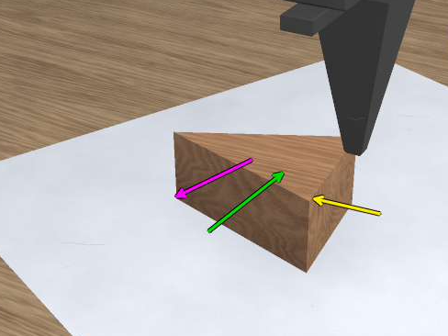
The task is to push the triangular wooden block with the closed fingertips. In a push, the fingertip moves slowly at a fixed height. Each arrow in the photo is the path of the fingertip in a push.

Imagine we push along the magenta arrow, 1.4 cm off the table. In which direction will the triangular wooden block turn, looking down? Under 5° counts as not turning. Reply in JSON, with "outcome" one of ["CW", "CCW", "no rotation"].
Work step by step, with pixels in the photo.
The push goes from [251, 160] to [177, 196].
In the photo, it goes mostly left.
The center of mass is at [277, 189]. Projected to the push's height, it's at [277, 198].
The push's line passes above the center of mass.
Pushing left, above the center of mass, turns it counterclockwise.
Answer: {"outcome": "CCW"}
